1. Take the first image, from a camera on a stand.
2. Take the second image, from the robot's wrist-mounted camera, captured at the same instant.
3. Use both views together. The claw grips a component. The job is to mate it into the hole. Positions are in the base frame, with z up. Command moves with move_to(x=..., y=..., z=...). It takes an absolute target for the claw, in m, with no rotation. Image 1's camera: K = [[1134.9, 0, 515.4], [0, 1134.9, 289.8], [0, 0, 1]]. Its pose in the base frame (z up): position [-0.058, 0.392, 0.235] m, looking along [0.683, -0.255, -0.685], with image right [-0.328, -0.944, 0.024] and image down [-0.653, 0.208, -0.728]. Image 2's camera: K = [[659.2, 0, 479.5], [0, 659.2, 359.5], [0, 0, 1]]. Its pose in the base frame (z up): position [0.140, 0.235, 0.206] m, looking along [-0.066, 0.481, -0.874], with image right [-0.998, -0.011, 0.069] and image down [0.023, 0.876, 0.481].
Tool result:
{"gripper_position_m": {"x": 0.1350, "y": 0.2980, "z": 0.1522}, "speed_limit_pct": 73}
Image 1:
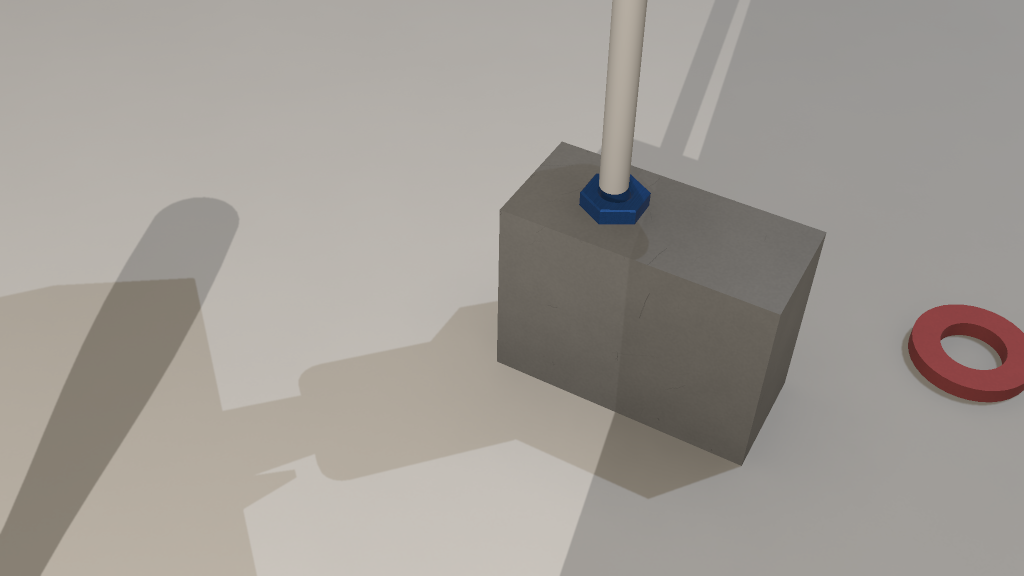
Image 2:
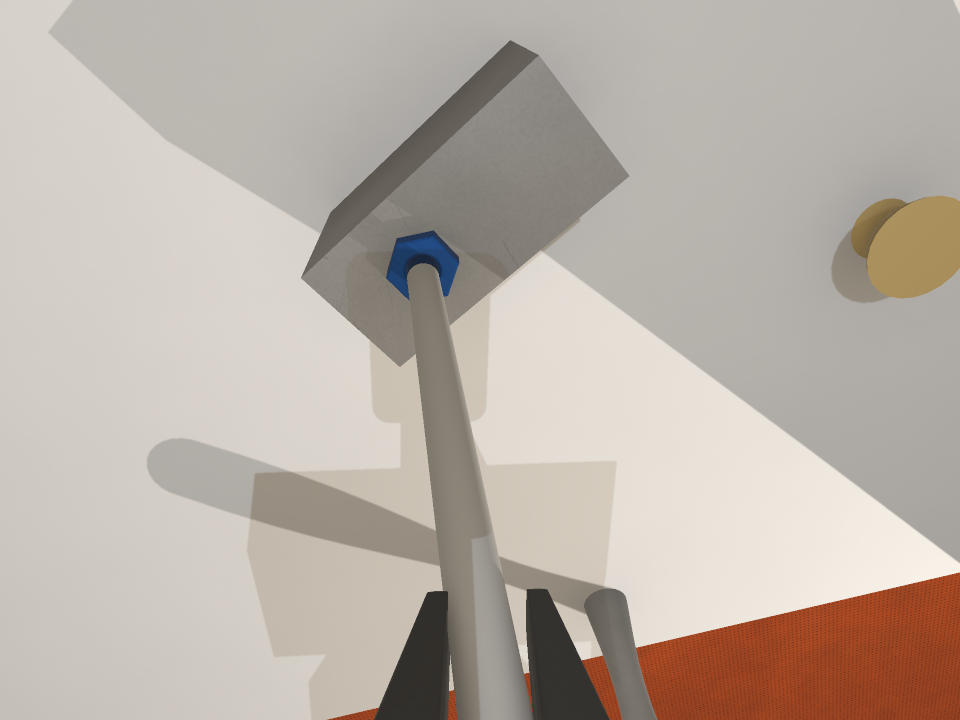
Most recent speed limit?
73%
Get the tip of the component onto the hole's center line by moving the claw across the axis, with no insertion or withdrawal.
move_to(x=0.1351, y=0.2972, z=0.1522)
